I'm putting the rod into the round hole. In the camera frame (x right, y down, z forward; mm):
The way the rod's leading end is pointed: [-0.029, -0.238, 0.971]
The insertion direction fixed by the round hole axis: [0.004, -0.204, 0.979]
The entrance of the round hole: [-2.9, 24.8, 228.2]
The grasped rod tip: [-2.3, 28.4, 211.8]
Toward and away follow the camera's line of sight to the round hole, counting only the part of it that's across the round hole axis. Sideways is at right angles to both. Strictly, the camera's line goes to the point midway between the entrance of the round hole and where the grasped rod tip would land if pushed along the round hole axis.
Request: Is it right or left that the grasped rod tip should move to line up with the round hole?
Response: Left
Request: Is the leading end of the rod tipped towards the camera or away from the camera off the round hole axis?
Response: Towards
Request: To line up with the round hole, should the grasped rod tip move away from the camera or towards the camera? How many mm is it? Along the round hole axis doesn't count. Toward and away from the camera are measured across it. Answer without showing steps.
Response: Towards, 0.1 mm
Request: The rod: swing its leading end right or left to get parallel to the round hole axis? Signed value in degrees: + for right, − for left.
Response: 2
